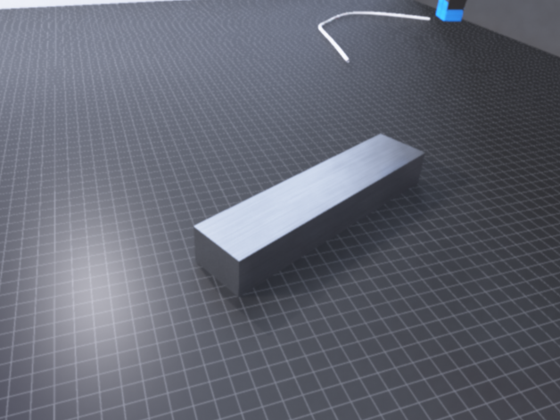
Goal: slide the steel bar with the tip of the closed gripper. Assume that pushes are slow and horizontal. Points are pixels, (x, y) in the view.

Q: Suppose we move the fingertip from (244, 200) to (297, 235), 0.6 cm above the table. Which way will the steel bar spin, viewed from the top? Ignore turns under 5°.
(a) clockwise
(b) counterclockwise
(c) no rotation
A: b

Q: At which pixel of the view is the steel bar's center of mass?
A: (321, 201)
